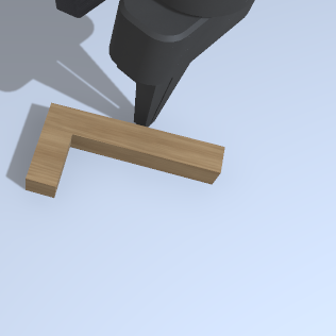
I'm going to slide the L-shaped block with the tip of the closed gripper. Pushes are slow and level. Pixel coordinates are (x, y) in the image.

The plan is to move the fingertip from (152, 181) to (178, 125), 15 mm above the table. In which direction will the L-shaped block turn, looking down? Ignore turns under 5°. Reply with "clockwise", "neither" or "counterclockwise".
counterclockwise
